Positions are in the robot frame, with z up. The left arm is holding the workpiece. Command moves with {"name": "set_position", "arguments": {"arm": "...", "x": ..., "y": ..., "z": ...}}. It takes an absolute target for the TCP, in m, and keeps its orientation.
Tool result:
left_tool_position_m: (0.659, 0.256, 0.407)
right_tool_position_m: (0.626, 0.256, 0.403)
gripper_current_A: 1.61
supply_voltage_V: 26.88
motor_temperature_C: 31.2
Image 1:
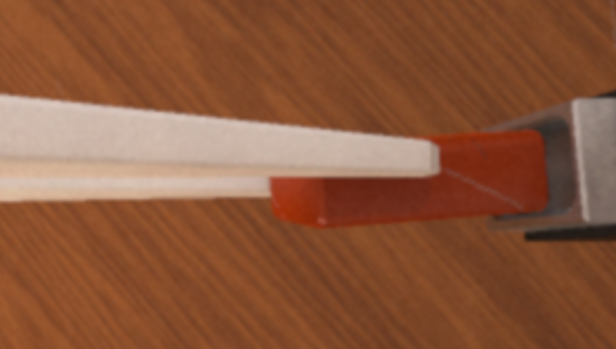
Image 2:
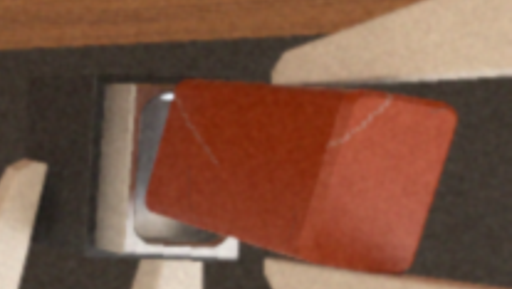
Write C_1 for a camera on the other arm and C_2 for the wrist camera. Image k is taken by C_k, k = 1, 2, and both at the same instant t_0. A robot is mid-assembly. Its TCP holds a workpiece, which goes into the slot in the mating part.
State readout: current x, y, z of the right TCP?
(0.626, 0.256, 0.403)
